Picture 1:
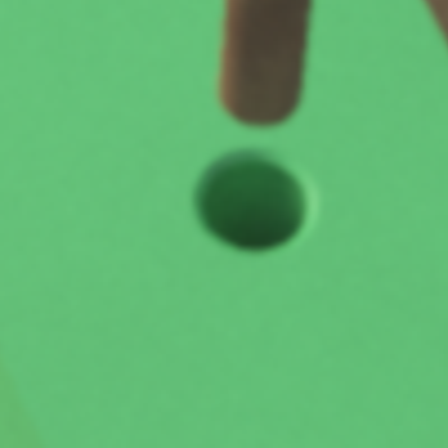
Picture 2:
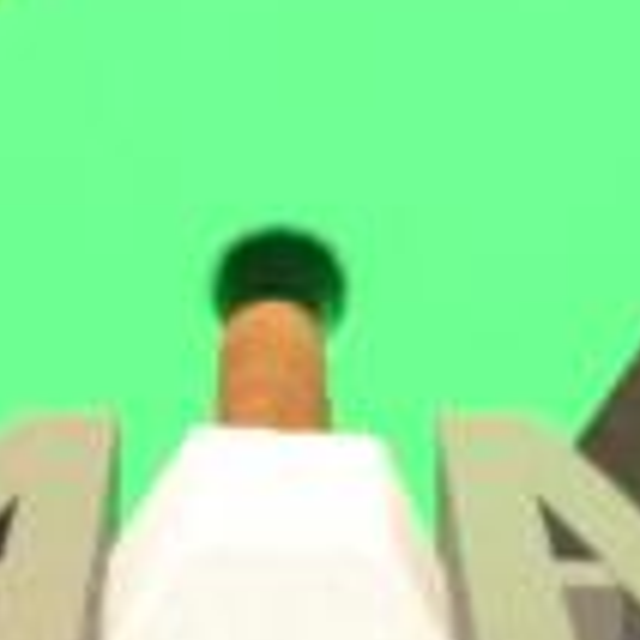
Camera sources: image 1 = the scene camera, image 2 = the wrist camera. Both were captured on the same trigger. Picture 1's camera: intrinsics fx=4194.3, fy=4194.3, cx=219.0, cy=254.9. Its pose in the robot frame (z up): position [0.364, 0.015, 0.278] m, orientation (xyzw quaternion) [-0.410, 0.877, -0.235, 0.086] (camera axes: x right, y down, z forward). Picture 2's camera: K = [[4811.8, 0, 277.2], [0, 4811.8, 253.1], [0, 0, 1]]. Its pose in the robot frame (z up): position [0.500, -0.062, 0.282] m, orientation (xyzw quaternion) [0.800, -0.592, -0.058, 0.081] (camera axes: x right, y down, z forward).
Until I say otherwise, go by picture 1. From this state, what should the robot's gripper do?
It's lined up and straight, so guide it straight in.
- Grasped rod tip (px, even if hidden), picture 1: [259, 96]
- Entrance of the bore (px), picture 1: [255, 201]
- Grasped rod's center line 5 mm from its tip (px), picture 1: [264, 51]
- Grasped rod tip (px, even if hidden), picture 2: [271, 353]
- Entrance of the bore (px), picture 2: [280, 299]
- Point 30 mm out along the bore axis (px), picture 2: [282, 445]
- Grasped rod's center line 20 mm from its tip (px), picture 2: [274, 456]
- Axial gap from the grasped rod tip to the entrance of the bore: 13.0 mm
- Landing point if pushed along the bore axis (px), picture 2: [271, 295]
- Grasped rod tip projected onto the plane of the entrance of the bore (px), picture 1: [249, 204]
